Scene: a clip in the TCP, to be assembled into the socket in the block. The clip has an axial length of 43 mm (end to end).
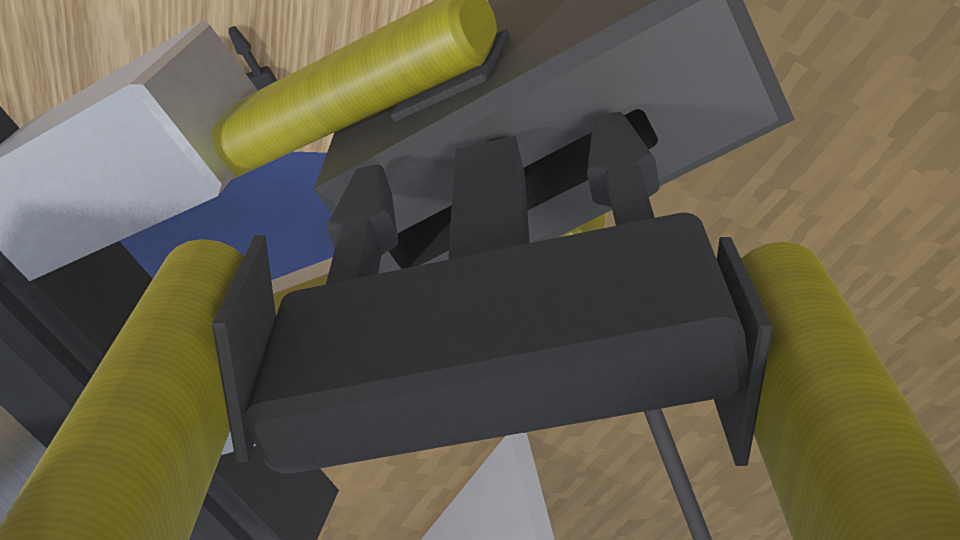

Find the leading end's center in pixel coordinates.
[490, 158]

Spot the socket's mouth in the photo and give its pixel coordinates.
[516, 193]

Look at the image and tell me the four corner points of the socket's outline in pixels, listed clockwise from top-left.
[381, 241], [641, 106], [660, 143], [404, 273]

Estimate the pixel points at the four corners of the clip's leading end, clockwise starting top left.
[352, 169], [623, 110], [629, 148], [365, 204]

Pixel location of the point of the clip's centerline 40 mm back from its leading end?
[491, 386]

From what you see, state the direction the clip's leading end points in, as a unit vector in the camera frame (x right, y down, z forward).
[0.01, -0.54, 0.84]

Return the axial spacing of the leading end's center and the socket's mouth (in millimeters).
2.9 mm

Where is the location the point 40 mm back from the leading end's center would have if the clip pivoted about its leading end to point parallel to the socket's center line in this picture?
[492, 370]

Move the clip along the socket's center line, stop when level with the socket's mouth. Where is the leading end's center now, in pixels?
[490, 148]

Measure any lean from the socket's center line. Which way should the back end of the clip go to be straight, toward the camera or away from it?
Toward the camera, by 2.3°.

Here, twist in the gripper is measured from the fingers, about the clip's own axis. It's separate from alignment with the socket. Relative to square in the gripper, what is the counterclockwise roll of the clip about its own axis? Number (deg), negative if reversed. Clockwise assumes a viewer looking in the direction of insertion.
13.5

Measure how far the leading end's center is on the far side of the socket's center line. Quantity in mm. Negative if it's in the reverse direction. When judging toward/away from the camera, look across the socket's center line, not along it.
-6.0

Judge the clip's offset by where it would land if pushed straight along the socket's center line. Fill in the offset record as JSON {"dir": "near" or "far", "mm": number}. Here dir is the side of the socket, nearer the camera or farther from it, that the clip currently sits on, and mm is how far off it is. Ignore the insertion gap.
{"dir": "near", "mm": 6.0}

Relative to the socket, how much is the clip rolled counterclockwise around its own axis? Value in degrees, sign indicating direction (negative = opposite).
-16.4

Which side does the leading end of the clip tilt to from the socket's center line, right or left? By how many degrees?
right, 0.2°

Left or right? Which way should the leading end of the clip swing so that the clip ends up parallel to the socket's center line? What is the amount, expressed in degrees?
left, 0.2°
